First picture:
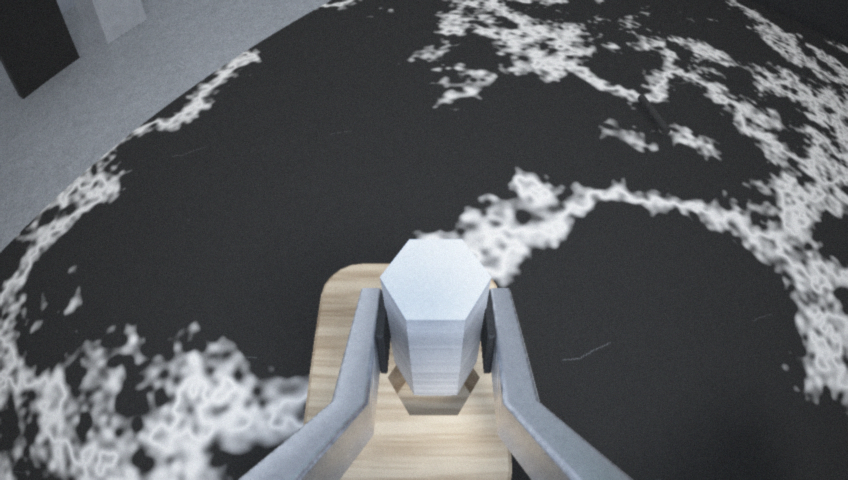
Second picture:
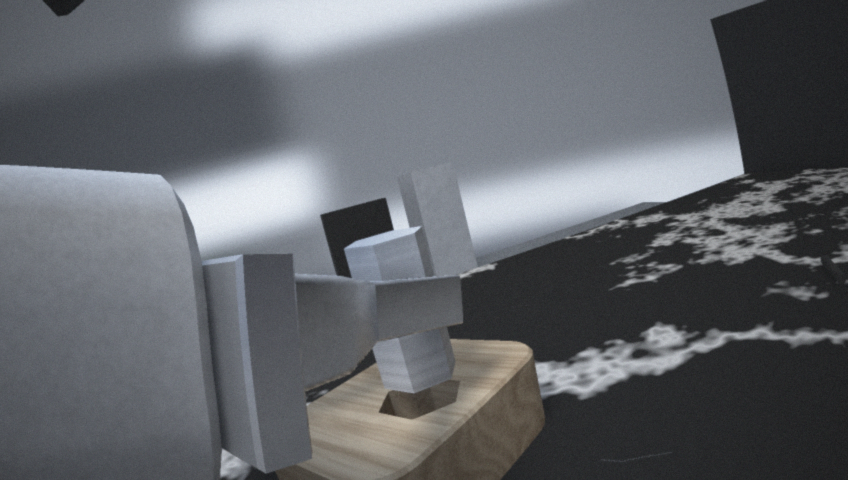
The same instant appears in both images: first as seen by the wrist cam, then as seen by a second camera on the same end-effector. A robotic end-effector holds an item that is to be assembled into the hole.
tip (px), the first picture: [435, 362]
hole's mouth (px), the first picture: [433, 378]
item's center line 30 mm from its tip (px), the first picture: [435, 299]
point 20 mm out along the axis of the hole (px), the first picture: [433, 343]
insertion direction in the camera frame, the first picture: [0.00, 0.63, 0.78]
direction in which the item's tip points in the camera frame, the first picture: [0.00, 0.63, 0.78]
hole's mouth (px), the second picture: [420, 396]
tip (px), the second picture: [420, 375]
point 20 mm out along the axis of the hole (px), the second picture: [400, 328]
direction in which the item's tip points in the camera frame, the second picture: [0.24, 0.96, 0.14]
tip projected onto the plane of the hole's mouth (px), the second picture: [426, 393]
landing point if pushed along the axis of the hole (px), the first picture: [435, 370]
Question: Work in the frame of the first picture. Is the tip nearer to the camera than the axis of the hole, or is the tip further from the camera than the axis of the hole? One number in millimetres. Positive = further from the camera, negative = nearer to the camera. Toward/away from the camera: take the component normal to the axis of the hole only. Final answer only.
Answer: +2.0
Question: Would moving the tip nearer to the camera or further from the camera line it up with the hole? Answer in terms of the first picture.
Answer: nearer
